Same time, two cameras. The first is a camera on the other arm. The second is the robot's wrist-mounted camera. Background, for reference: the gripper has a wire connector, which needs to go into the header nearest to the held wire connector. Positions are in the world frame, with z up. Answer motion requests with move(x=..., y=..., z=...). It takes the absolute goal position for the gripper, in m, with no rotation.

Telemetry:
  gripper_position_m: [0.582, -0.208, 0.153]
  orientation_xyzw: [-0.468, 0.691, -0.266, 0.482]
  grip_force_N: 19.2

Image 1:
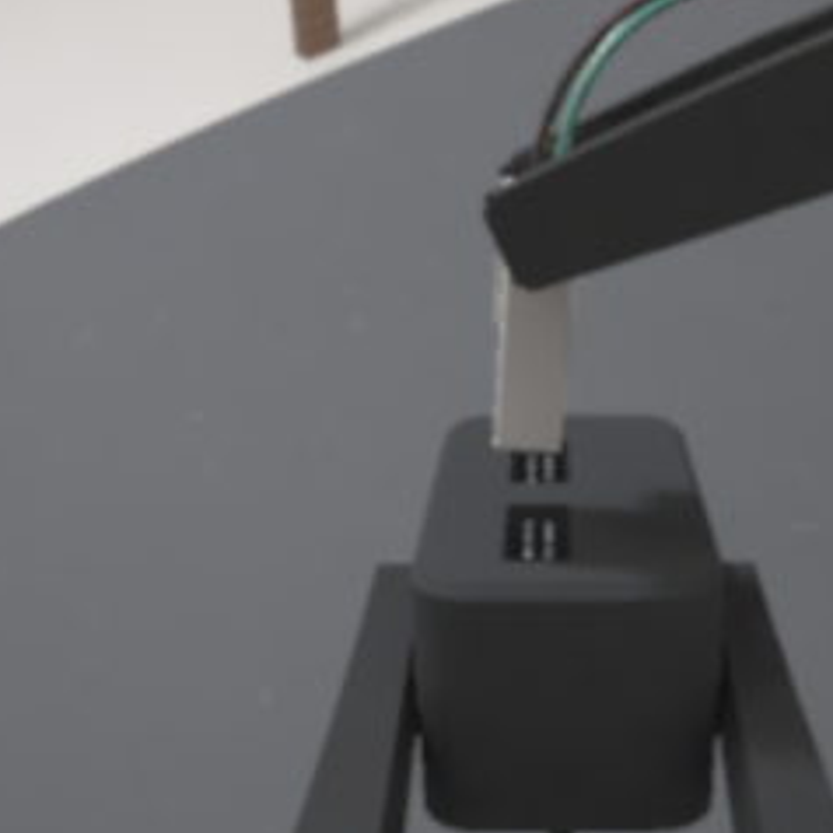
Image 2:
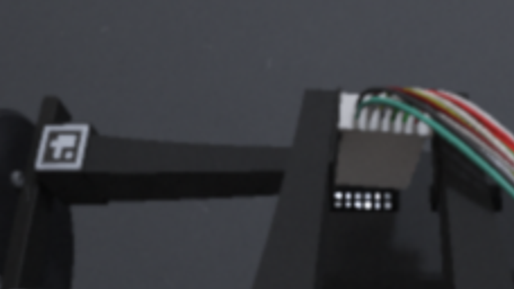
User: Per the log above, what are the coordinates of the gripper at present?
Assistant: [0.582, -0.208, 0.153]
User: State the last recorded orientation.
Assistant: [-0.468, 0.691, -0.266, 0.482]
